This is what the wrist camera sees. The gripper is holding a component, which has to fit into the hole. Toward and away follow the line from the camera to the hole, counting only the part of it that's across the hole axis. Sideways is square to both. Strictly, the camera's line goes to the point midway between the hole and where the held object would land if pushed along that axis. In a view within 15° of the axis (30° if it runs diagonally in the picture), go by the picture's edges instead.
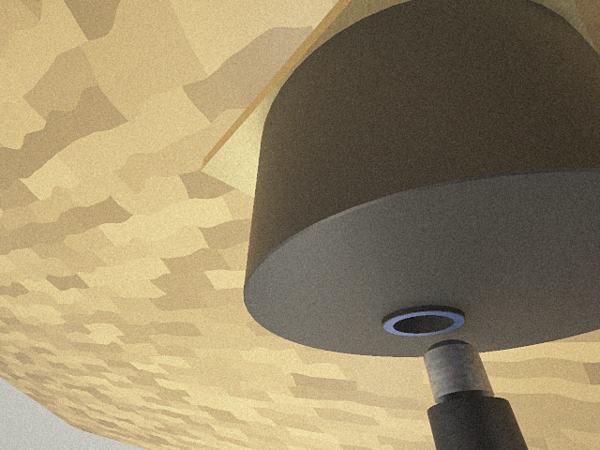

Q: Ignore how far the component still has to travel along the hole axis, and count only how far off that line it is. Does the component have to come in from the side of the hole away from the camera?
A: Yes
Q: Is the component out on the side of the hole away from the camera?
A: Yes
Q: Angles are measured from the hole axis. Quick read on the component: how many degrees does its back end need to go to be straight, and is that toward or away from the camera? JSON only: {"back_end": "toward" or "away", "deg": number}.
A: {"back_end": "away", "deg": 7}
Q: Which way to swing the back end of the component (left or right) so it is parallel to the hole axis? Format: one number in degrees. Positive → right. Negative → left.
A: -5
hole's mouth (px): (422, 324)
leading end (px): (447, 347)
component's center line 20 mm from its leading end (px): (477, 439)
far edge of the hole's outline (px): (425, 332)
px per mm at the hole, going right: 4.6
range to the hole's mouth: 8.5 cm
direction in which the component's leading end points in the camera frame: [-0.01, -0.73, 0.68]
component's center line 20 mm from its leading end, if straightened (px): (468, 441)
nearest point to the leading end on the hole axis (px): (424, 333)
